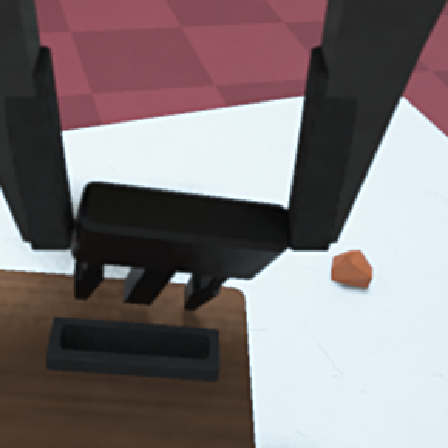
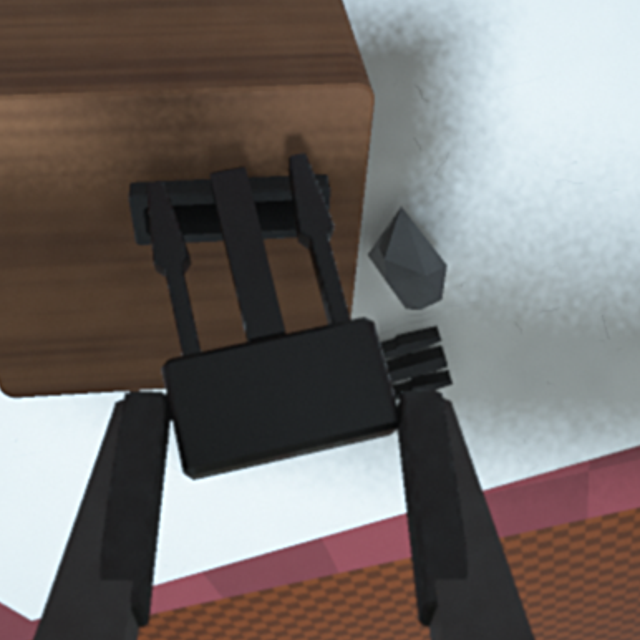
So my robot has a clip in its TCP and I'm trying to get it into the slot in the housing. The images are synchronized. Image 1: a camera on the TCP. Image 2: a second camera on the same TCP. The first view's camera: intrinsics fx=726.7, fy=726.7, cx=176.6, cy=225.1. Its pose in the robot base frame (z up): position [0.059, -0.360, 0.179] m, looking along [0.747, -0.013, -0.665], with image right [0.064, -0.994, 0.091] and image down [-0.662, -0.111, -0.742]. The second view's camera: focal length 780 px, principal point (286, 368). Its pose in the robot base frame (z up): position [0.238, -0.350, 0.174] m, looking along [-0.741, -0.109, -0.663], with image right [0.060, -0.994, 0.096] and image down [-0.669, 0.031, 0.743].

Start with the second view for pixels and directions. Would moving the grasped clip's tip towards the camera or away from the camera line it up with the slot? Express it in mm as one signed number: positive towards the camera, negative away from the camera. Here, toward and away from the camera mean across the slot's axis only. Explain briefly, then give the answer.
The second view: tip at (227, 175), slot at (231, 217)
The first view: tip at (137, 293), slot at (135, 341)
Let g be the gap along the axis, d the offset away from the second view's camera, and s the offset to the right in the second view
s ≈ -0.1 mm
In the second view it looks -6.8 mm out along the axis: 0.61 g + 0.8 d = -6.8
In the first view it looks 10.2 mm out along the axis: 0.63 g - 0.78 d + 0.02 s = 10.2
Solving: g = 2.9 mm, d = -10.7 mm
Final answer: -10.7

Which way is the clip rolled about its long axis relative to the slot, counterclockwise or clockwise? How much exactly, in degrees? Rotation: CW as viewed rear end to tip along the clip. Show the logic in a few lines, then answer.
Across its tip, its midline runs from (147, 191) to (305, 160)
Matched to the slot, that would run from (147, 189) to (305, 162)
So it's rolled about 3° counterclockwise
Final answer: counterclockwise, 3°

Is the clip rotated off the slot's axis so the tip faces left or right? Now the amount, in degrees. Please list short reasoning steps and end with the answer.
Tip at (227, 175)
30 mm back along its center line: (268, 348)
If it were straight, that would be at (237, 302)
The difference has a component of 29.0 px right
At about 6.88 px/mm, that's 29.0 / 6.88 = 4.2 mm
Its rear end leans asin(4.2 / 30) = 8° that way, so its tip points left
Final answer: left, 8°

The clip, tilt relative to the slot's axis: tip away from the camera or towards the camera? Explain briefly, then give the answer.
If it were straight, the clip would be seen about 34° from end-on
It's seen about 62° from end-on
Its rear end leans 62 - 34 = 28° away from the camera, so its tip points towards the camera
Final answer: towards

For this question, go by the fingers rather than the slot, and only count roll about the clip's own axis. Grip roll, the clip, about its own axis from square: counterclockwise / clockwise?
clockwise

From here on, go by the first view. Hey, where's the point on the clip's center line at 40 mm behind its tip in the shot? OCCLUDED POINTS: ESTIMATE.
(180, 229)

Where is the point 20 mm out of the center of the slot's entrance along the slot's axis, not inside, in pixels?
(140, 272)

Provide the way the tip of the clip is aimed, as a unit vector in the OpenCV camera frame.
[-0.22, 0.34, 0.91]

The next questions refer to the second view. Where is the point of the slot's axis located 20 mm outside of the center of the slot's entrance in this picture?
(237, 295)

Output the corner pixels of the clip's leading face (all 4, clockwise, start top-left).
(145, 183), (306, 152), (304, 168), (150, 198)

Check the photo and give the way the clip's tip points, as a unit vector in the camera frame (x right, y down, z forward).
[-0.23, -0.94, 0.23]

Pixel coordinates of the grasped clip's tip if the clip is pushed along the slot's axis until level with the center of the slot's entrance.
(226, 165)

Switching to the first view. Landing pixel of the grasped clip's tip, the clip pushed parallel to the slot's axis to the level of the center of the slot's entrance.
(136, 302)

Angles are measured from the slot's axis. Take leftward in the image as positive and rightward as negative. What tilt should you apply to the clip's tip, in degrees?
-9°
